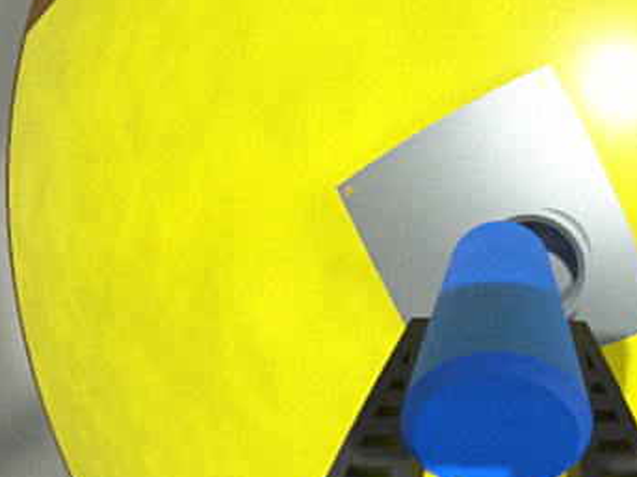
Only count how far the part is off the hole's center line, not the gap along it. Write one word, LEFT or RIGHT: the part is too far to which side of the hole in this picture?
LEFT

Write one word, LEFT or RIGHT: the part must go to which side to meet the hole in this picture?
RIGHT

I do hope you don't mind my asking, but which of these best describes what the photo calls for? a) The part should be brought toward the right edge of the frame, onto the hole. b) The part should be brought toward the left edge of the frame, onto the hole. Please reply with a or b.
a

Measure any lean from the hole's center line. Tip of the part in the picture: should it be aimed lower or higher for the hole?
lower

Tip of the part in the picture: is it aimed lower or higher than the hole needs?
higher

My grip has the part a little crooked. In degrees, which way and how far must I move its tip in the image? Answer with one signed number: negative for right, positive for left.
-11°

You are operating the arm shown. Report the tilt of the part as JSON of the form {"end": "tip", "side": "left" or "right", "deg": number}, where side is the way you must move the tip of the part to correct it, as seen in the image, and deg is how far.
{"end": "tip", "side": "right", "deg": 11}

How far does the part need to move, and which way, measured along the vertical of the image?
2.3 mm toward the bottom

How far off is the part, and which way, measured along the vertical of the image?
2.3 mm toward the top
